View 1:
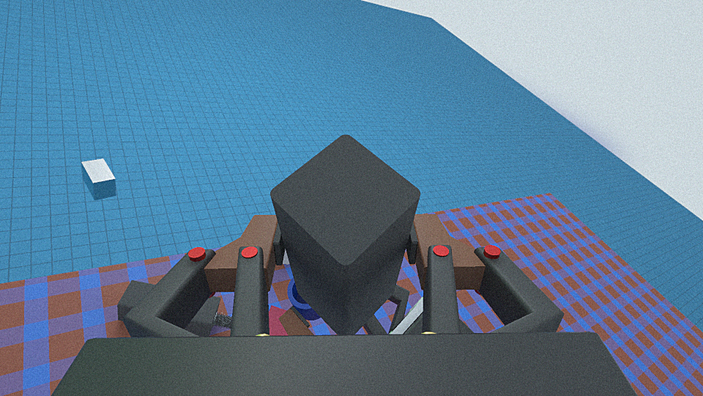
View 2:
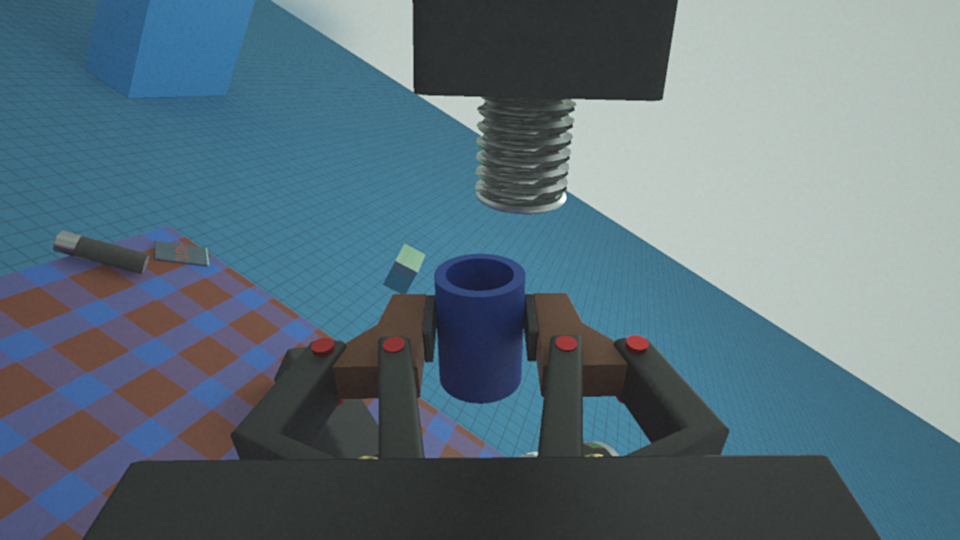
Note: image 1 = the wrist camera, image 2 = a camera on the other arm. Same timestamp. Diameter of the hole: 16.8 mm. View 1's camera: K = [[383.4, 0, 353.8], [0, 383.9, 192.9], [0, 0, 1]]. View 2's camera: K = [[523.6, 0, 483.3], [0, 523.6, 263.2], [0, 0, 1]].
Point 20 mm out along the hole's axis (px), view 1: (301, 279)
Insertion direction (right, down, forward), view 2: [0.00, 0.89, 0.46]
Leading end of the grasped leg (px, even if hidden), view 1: (346, 301)
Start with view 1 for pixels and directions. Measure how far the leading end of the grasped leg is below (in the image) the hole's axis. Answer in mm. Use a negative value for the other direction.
14.5
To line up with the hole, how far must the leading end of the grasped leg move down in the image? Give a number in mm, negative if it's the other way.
-14.5
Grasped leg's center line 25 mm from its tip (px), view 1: (346, 286)
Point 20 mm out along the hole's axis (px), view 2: (479, 195)
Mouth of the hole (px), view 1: (306, 289)
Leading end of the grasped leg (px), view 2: (520, 198)
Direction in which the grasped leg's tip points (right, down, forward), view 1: [-0.02, 0.51, 0.86]
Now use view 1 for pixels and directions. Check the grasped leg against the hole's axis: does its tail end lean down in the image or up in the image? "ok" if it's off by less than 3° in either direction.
ok
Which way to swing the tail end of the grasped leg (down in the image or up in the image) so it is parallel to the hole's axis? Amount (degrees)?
0.8° down
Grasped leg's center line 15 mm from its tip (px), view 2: (526, 109)
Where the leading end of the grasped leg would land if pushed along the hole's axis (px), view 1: (347, 314)
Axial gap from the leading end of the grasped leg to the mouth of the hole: 29.4 mm
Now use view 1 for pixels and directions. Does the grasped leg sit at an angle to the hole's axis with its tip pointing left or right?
Left
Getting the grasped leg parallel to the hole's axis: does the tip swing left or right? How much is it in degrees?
1.6° right
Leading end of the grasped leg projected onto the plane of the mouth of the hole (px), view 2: (516, 338)
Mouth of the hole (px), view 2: (479, 273)
